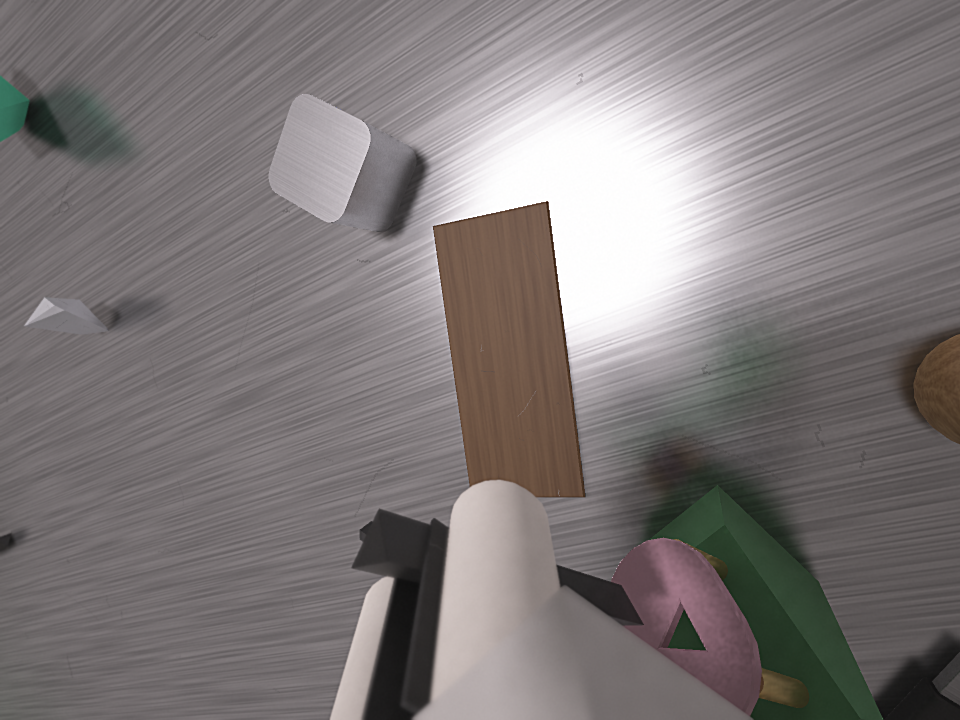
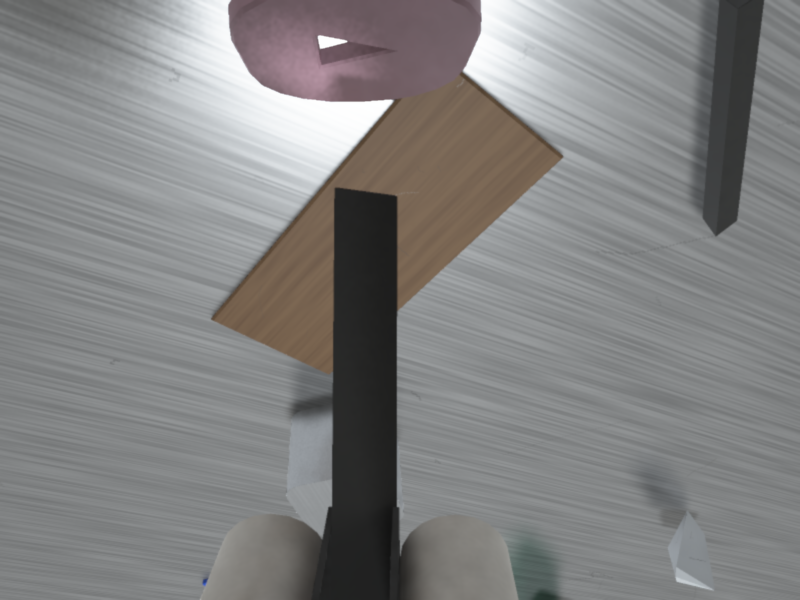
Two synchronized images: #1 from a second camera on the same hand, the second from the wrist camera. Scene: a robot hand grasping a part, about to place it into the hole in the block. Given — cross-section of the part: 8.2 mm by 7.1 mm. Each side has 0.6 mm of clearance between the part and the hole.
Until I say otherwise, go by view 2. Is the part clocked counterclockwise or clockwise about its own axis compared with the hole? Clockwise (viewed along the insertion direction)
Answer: Counterclockwise
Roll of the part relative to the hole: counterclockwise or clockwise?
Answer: Counterclockwise
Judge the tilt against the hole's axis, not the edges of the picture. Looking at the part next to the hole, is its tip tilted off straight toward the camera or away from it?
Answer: Its tip is tilted off away from the camera.
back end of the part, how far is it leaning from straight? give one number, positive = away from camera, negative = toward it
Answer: -6°
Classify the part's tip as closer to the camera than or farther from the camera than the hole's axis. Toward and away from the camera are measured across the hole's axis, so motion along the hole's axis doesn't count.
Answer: Farther
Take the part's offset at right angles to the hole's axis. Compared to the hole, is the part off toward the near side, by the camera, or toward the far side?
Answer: Toward the far side, 1.2 mm.
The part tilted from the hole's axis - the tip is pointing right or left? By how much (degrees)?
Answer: Right, 3 degrees
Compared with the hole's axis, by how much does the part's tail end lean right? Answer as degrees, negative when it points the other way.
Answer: -3
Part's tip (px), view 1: (624, 611)
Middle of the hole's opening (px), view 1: (681, 632)
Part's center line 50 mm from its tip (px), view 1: (422, 558)
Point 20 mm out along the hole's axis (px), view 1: (618, 611)
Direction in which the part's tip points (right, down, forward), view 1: [0.71, 0.42, 0.56]
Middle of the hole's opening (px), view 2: (343, 52)
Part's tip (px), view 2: (357, 195)
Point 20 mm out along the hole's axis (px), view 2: (351, 222)
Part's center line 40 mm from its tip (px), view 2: (356, 536)
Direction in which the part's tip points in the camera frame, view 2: [0.00, -1.00, 0.08]
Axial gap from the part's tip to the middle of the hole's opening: 16.6 mm
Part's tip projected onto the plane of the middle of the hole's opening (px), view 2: (351, 55)
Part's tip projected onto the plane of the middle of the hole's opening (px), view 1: (674, 629)
